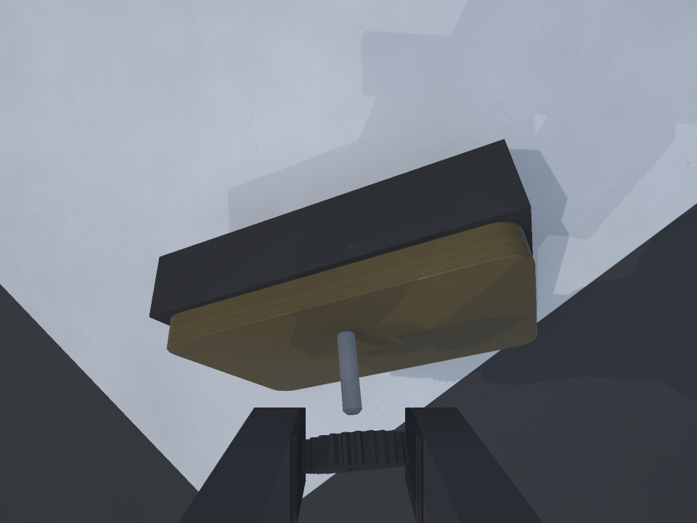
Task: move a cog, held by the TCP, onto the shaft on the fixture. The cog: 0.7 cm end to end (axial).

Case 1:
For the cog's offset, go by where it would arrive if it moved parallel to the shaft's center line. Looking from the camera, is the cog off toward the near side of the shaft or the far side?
Near side
